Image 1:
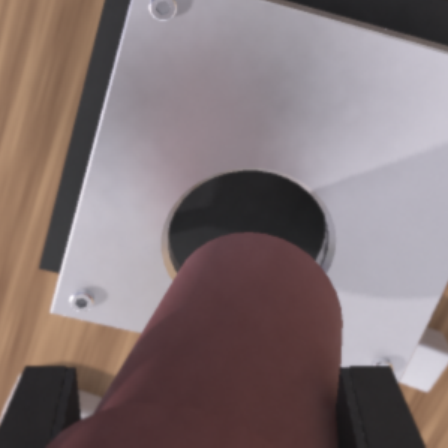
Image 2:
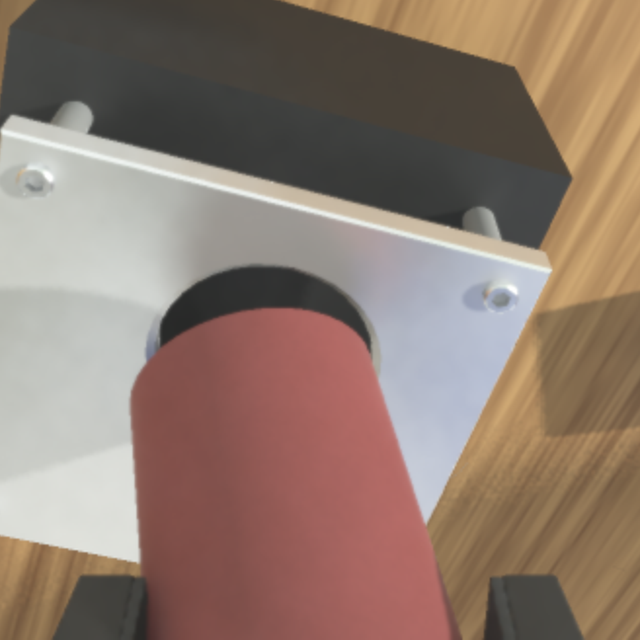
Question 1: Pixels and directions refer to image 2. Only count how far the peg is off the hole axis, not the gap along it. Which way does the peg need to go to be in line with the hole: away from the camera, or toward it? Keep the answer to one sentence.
It needs to go away from the camera.
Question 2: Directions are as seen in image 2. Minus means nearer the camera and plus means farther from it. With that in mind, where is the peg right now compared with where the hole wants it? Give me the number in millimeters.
-5.9 mm
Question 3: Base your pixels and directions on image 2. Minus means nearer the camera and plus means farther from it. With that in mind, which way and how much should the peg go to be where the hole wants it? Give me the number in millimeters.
+5.9 mm
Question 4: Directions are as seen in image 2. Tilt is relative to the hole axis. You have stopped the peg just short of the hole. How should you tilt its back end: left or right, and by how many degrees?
Left, 14.1°
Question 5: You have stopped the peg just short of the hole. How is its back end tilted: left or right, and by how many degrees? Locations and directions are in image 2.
Right, 14.1°
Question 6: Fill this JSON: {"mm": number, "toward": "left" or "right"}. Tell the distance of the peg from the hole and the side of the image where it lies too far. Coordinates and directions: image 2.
{"mm": 0.9, "toward": "left"}
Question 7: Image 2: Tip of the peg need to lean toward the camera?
No
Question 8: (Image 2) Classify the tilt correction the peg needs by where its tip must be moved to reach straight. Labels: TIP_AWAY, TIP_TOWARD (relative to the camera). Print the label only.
TIP_AWAY
